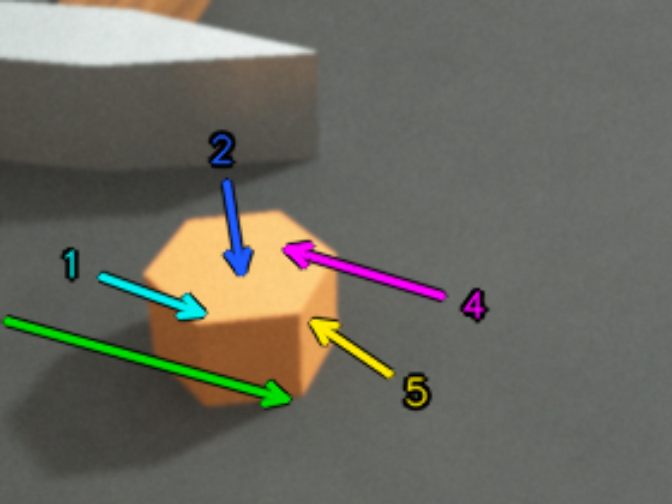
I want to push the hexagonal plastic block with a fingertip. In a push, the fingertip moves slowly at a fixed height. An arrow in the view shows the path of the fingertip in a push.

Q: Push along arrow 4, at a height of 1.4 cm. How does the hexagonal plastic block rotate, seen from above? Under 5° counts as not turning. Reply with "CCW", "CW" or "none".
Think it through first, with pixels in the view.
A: The push goes from (441, 296) to (288, 249).
In the view, it goes mostly left.
The center of mass is at (243, 305). Projected to the push's height, it's at (242, 294).
The push's line passes above the center of mass.
Pushing left, above the center of mass, turns it counterclockwise.
Answer: CCW
